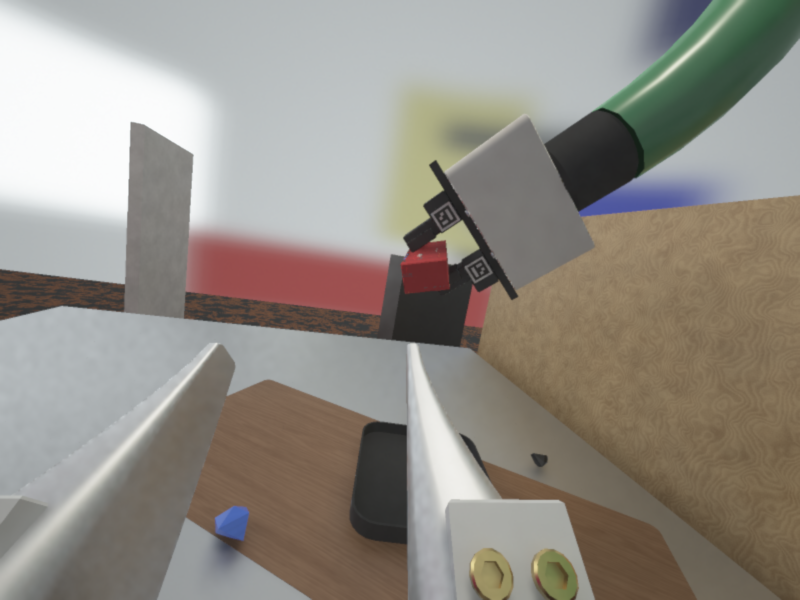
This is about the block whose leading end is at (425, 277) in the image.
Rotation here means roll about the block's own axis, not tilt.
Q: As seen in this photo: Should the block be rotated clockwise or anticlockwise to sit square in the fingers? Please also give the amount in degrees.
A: 26° anticlockwise
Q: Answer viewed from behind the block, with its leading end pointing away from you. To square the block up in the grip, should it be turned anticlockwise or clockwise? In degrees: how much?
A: 26° clockwise
